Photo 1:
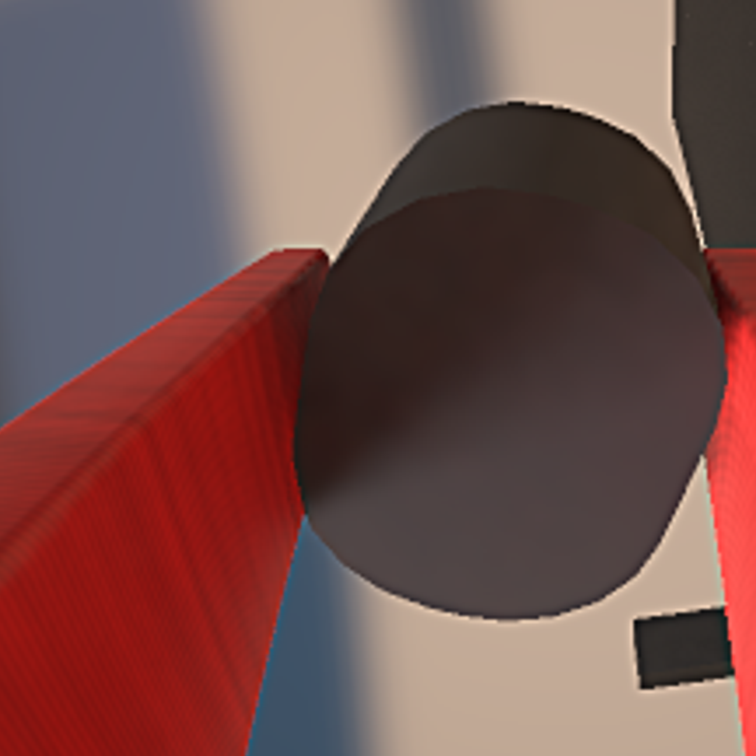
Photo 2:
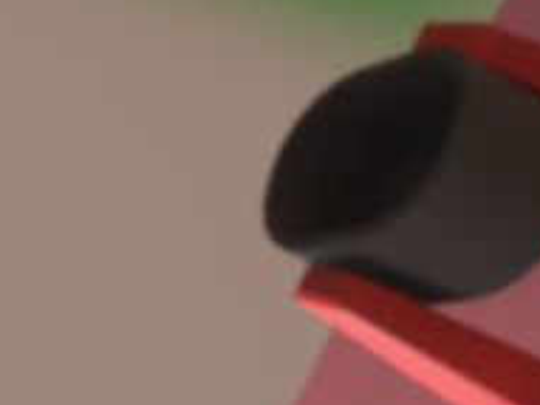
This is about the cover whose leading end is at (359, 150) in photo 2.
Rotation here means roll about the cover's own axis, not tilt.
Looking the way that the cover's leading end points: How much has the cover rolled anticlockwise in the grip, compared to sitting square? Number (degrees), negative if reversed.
-16
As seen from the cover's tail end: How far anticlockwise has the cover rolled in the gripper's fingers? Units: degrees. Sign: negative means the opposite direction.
-16
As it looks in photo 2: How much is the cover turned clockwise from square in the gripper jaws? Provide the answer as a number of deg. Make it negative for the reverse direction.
-16
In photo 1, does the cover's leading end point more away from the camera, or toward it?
Away
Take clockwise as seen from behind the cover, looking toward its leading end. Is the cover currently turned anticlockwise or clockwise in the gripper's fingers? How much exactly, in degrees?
16° clockwise
